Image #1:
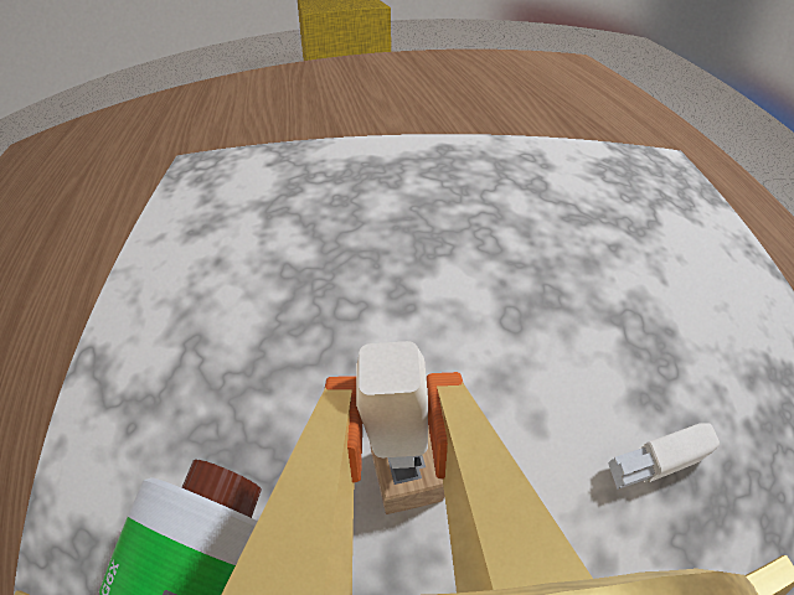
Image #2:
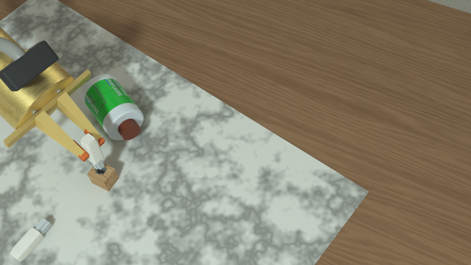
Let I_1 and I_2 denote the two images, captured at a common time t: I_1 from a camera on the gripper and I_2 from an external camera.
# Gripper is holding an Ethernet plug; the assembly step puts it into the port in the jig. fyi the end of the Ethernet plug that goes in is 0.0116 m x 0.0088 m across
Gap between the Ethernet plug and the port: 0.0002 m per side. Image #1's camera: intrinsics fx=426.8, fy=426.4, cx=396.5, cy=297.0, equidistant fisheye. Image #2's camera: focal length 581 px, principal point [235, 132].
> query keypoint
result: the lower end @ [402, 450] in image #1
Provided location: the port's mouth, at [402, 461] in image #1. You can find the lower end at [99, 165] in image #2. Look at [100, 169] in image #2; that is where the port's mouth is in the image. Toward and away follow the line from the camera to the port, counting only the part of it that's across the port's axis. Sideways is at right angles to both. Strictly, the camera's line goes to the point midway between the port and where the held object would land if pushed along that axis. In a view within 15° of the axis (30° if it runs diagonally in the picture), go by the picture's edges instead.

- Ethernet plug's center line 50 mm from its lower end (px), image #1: [389, 369]
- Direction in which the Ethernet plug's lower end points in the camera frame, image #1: [0.06, 0.63, 0.78]
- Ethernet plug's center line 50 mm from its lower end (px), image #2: [87, 139]
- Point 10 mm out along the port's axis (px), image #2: [98, 164]
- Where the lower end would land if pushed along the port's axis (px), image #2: [101, 169]
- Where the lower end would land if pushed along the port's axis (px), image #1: [402, 459]
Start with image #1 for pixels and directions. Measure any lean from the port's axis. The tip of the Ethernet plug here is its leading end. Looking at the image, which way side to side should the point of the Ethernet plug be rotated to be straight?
Left
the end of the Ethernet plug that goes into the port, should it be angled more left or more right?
left
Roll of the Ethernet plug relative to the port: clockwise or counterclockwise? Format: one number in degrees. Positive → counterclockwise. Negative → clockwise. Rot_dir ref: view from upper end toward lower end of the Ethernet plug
-10.9
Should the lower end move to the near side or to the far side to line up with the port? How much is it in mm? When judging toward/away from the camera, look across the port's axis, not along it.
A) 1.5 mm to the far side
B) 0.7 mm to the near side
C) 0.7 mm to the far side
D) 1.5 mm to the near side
B
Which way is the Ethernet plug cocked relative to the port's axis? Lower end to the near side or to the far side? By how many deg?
Far side, 2.1°
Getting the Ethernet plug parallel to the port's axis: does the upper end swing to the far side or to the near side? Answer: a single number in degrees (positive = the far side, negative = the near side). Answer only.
2.1
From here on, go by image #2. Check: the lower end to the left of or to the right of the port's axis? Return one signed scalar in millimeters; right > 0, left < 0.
0.4
